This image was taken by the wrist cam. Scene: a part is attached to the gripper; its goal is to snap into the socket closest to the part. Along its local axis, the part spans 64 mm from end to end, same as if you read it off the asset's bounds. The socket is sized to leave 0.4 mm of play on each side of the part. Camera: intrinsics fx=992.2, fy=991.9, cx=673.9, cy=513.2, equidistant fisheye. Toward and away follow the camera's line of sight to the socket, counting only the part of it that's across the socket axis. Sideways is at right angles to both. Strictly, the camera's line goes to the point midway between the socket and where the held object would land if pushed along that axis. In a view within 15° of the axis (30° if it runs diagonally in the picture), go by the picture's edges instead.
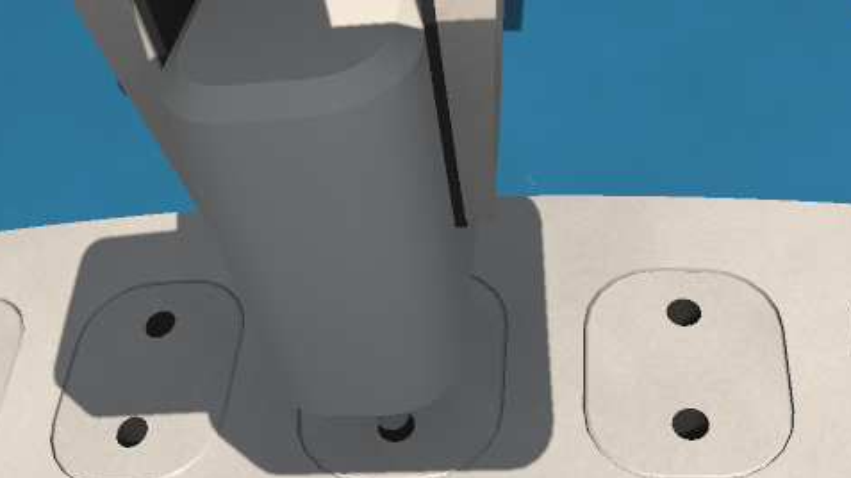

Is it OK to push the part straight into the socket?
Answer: Yes. It's lined up and straight, so guide it straight in.
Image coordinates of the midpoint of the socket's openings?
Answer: (403, 367)
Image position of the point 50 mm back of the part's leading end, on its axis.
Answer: (335, 71)
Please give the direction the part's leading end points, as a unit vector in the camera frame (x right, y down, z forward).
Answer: [-0.08, 0.45, 0.89]
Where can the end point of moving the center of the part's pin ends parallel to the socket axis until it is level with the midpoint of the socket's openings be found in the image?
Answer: (402, 367)
